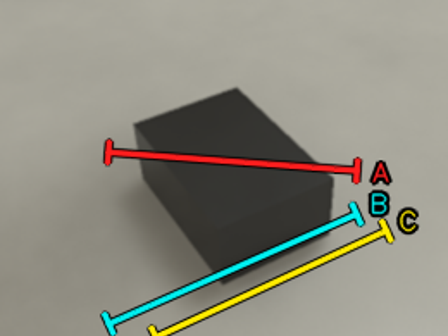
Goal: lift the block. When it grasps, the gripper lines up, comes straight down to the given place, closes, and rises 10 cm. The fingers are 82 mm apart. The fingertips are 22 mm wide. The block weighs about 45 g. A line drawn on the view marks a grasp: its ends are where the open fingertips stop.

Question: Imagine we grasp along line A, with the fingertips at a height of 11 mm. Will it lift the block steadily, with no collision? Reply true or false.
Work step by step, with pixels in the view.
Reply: Open fingertips: [108, 152] and [356, 170]
Way in: clear.
The fingers overlap it by 13 mm from their tips.
Width at the pads: 58 mm
Once gripped, the pads press on it about 10° from head-on.
Weight: about 45 g
Center of mass: [230, 178], 11 mm horizontally from the middle of where it's gripped
The pads can hold that.
Answer: true
